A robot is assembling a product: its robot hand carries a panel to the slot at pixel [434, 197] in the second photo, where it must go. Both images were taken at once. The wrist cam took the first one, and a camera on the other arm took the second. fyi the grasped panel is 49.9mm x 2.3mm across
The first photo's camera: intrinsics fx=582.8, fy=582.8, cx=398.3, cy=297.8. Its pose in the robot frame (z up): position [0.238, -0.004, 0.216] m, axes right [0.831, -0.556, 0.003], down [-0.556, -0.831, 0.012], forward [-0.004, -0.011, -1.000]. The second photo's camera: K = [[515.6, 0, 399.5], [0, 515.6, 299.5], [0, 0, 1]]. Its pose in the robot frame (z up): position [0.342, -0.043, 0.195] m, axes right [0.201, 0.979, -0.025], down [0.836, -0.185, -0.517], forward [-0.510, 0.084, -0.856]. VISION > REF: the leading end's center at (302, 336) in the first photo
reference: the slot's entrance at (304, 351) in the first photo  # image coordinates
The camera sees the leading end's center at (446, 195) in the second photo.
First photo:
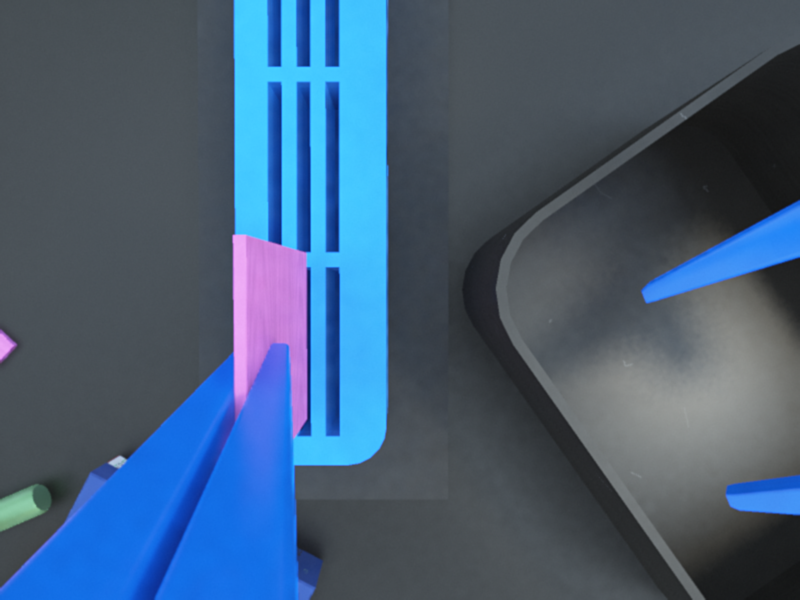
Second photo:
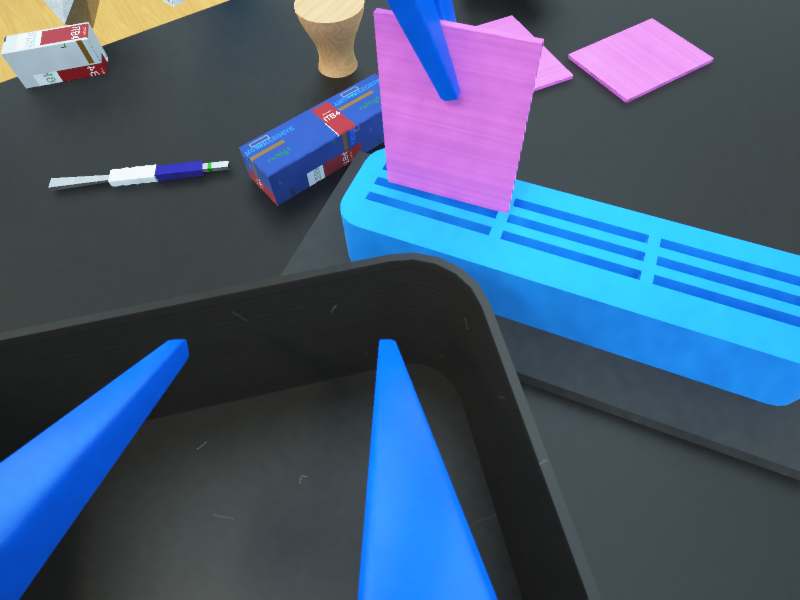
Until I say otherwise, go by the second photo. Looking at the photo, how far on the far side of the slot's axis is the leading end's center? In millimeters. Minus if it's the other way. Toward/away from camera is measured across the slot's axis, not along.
-2

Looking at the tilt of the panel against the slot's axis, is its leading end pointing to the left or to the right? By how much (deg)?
right, 1.0°

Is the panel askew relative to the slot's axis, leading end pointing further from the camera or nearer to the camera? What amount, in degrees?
nearer, 0.5°
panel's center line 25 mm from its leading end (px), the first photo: (286, 345)
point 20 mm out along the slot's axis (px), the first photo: (292, 359)
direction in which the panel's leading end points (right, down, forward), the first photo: [0.00, -0.03, 1.00]
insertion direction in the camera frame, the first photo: [0.00, -0.01, 1.00]
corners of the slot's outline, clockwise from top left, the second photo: (377, 176), (498, 210), (495, 218), (373, 183)
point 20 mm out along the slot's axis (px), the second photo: (436, 159)
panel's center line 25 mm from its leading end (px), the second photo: (449, 146)
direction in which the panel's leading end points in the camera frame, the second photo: [0.04, 0.52, 0.85]
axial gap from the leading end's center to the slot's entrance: 3 mm
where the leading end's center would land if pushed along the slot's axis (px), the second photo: (446, 200)
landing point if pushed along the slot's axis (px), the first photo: (304, 335)

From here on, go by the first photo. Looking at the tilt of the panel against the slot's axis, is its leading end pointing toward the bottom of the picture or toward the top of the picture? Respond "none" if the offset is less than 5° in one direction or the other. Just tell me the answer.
none
